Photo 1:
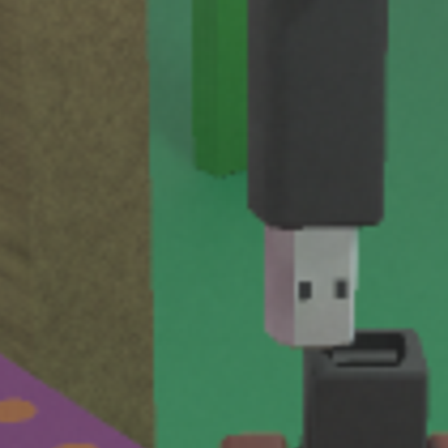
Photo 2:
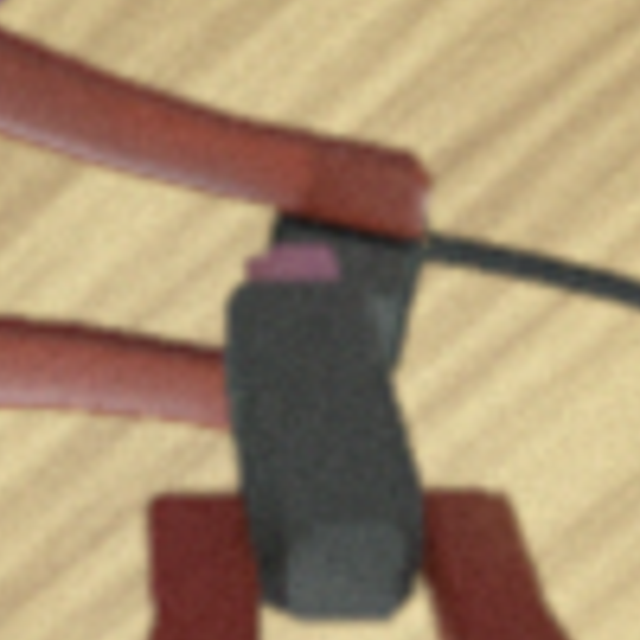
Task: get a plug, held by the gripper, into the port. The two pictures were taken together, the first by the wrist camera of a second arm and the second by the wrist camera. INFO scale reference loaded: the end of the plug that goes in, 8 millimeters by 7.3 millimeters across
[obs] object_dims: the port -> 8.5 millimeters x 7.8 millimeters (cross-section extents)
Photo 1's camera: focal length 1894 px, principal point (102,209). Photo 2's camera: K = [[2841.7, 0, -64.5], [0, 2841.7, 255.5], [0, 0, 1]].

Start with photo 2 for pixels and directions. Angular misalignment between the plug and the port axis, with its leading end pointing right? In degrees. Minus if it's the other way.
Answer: -10

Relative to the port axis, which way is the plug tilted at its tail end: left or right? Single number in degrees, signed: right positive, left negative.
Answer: +10

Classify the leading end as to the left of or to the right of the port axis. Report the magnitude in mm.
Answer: left, 4.3 mm

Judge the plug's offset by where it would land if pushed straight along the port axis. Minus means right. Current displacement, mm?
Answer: 4.3 mm

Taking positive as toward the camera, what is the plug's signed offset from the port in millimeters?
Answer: +5.3 mm

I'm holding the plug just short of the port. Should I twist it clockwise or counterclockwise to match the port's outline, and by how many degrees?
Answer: Clockwise, 11 degrees.

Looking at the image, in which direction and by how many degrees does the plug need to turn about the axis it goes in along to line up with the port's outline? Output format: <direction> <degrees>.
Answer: clockwise 11
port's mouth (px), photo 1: (365,349)
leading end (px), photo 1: (312,338)
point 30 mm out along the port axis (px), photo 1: (373,61)
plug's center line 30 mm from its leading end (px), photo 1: (316,31)
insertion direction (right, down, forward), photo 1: [0.02, 0.94, 0.35]
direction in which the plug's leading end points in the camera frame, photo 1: [0.01, 0.98, 0.18]
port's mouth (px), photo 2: (322,348)
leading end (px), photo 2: (285,289)
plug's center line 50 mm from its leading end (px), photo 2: (340,552)
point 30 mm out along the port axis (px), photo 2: (289,481)
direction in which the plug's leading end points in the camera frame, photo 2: [0.04, -0.34, 0.94]
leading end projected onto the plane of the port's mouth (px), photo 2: (288,278)
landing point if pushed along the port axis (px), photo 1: (312,367)

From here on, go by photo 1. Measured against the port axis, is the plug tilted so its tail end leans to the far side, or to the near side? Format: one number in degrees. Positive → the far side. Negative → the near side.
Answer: +10

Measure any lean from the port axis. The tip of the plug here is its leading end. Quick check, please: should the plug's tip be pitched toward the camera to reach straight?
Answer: No
